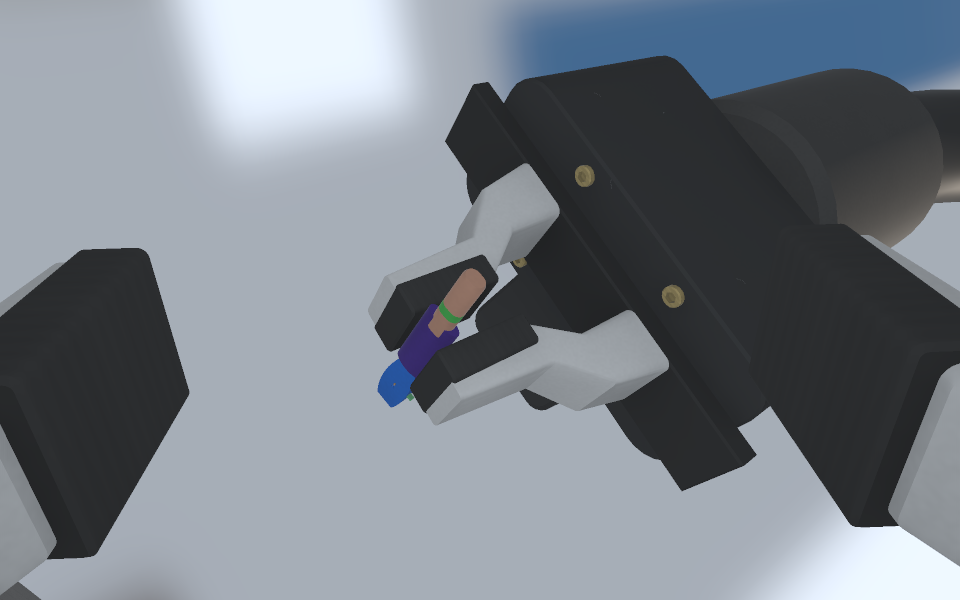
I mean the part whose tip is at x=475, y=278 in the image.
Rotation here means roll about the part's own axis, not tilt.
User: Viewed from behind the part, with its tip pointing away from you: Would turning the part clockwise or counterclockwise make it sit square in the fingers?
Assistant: counterclockwise

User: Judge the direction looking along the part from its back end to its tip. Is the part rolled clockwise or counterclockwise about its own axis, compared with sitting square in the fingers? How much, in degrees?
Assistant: clockwise, 9°
